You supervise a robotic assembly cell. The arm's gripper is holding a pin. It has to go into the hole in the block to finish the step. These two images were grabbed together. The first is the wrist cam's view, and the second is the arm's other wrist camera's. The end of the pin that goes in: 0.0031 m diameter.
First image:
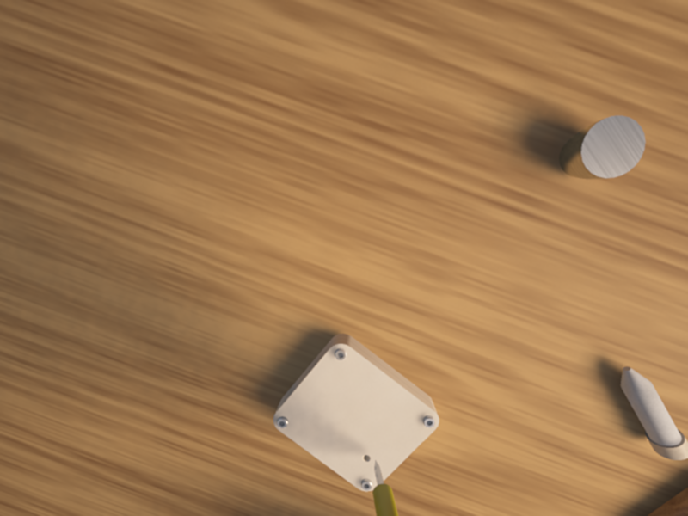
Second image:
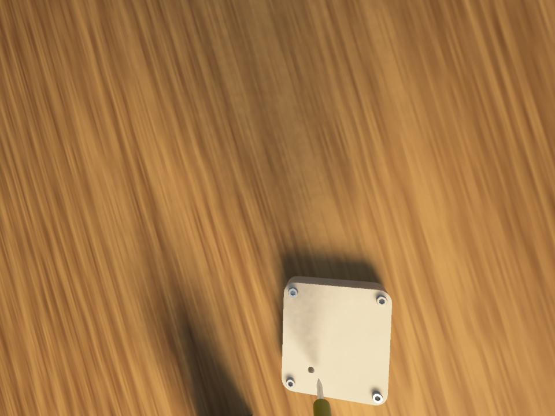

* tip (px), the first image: (375, 460)
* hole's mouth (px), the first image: (366, 458)
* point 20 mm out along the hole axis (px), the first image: (367, 496)
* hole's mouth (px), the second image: (310, 369)
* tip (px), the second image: (318, 378)
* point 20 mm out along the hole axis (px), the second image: (308, 397)
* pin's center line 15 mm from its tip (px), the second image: (321, 402)
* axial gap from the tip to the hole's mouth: 3 mm
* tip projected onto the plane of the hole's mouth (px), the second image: (318, 374)
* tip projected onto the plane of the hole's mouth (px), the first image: (375, 454)
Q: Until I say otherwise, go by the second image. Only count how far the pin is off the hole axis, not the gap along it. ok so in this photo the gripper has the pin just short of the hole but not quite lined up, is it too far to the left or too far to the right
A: too far to the right
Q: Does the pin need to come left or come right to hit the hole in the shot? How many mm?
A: Left, 5 mm
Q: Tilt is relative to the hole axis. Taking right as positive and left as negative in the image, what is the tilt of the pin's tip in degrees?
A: -7°
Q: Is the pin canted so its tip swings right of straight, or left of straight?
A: Left
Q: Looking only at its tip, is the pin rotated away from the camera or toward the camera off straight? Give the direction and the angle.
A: Toward the camera, 3°
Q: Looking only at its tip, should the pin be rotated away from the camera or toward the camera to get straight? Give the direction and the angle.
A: Away from the camera, 3°
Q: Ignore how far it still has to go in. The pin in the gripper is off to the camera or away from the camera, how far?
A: Away from the camera, 2 mm.
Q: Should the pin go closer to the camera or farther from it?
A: Closer
